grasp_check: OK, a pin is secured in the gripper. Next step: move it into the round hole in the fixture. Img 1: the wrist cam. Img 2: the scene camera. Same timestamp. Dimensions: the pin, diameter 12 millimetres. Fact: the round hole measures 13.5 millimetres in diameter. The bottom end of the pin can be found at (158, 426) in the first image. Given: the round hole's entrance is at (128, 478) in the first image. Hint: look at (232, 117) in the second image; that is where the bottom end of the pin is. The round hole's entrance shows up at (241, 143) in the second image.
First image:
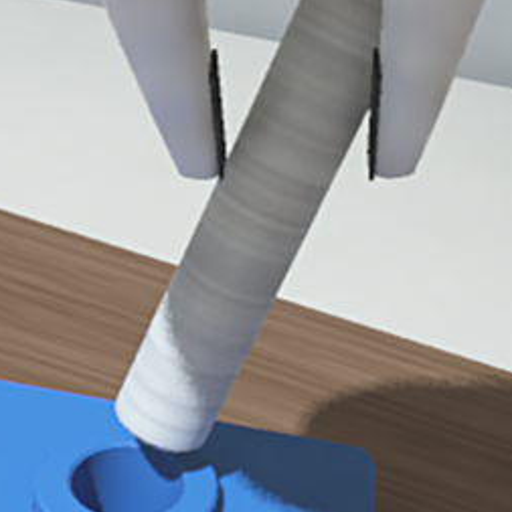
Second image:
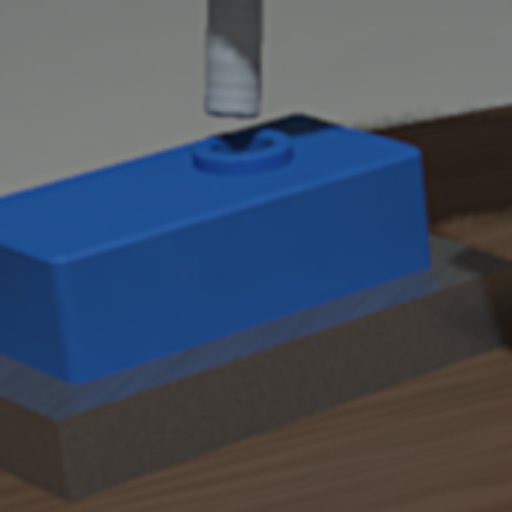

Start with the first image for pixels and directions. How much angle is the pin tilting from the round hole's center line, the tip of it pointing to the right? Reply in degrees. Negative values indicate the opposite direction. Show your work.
Tip at (158, 426)
50 mm back along its center line: (334, 56)
If it were straight, that would be at (209, 24)
The difference has a component of 131.9 px to the right
At about 9.43 px/mm, that's 131.9 / 9.43 = 14.0 mm
Its upper end leans asin(14.0 / 50) = 16° that way, so its tip points to the left
=> -16
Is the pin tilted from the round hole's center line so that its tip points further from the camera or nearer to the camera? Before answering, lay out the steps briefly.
If it were straight, the pin would be seen about 54° from end-on
It's seen about 60° from end-on
Its upper end leans 60 - 54 = 6° further from the camera, so its tip points nearer to the camera
=> Nearer
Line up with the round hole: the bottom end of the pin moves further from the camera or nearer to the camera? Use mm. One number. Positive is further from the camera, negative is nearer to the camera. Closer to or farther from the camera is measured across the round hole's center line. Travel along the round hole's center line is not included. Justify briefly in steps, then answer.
The first image: tip at (158, 426), round hole at (128, 478)
The second image: tip at (232, 117), round hole at (241, 143)
Let g be the gap along the axis, d the offset away from the first image's camera, and s the offset to the right in the first image
s ≈ 2.8 mm
In the first image it looks 6.5 mm out along the axis: 0.77 g + 0.63 d - 0.01 s = 6.5
In the second image it looks -1.2 mm across the axis (right is positive): -0.69 d + 0.73 s = -1.2
Solving: g = 4.6 mm, d = 4.7 mm
=> -4.7
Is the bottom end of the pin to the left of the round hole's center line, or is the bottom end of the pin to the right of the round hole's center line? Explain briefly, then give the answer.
Tip at (158, 426), round hole at (128, 478)
Gap along the axis ≈ 4.5 mm
Pushed straight in, it lands at (154, 455)
Its miss has a component of 23.1 px to the right
Scale that way ≈ 8.23 px/mm
Offset = 23.1 / 8.23 = 2.8 mm
=> Right
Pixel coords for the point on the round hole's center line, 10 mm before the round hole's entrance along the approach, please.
(136, 409)
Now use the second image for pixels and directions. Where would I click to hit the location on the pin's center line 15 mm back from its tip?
(234, 46)
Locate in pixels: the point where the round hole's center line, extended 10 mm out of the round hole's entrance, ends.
(236, 98)
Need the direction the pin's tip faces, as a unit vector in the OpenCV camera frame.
[-0.07, 0.97, 0.23]
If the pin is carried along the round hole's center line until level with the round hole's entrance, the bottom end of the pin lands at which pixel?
(235, 137)
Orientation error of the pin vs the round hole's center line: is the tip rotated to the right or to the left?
Left
